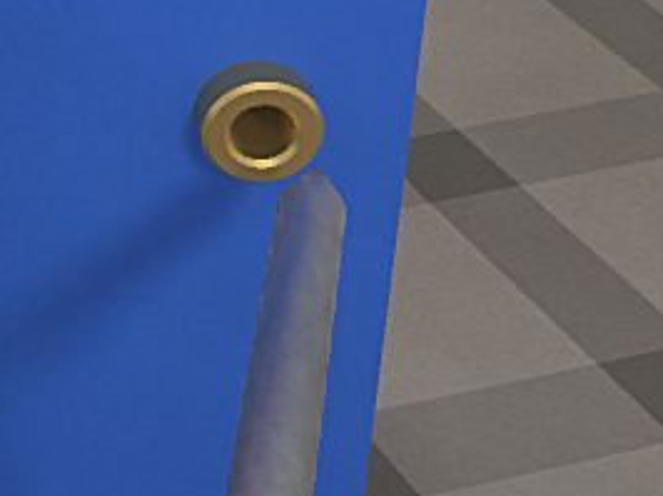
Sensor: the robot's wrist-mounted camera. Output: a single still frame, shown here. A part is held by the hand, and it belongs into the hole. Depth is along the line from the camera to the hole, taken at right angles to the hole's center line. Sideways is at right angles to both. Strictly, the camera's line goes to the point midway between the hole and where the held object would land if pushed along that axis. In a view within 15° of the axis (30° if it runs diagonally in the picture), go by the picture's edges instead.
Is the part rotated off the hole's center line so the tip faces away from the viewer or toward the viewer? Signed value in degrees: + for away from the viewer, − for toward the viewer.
16.3
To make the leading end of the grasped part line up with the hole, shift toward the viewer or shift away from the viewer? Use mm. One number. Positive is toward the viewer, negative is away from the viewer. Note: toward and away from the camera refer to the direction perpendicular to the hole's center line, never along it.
-0.4
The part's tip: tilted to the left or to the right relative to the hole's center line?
right
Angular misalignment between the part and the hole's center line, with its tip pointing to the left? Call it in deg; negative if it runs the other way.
-12.2
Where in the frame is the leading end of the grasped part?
x=317, y=170
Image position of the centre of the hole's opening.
x=263, y=135
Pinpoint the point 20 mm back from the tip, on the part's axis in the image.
x=299, y=294
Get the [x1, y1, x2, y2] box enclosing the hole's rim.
[230, 108, 297, 162]
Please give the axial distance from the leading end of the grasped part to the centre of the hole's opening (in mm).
6.4
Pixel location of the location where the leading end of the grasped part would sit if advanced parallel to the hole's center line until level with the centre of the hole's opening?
x=296, y=120
